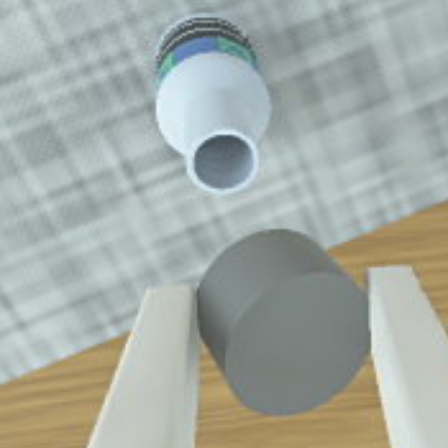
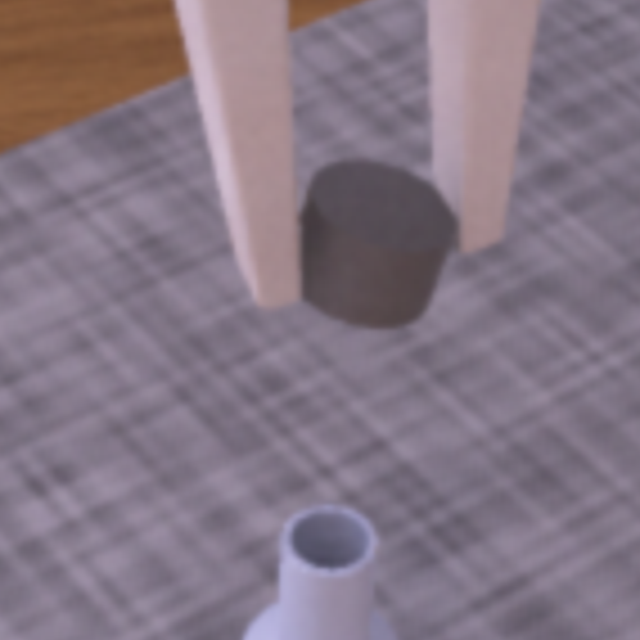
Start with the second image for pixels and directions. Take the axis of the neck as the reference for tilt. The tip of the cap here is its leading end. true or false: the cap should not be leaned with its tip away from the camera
false

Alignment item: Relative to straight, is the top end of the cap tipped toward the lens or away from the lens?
The top end is tipped 7° away from the lens.

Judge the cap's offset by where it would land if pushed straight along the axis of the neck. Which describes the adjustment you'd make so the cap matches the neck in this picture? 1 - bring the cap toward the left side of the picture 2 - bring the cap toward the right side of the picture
1

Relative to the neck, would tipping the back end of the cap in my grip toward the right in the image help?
No

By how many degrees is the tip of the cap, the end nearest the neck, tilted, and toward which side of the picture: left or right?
12° to the left

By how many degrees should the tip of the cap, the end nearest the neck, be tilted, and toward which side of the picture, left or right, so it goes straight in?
12° to the right

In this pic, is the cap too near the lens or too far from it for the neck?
Too far
